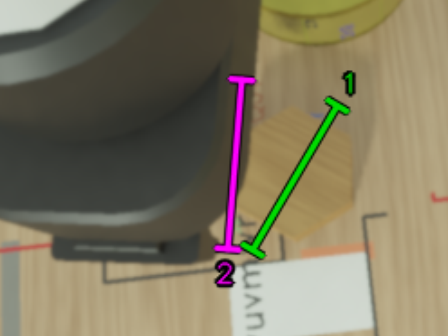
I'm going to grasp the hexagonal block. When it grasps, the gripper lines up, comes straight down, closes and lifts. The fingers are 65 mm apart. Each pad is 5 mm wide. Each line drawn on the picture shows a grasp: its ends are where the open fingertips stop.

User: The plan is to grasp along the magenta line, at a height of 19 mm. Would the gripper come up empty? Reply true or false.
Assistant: true
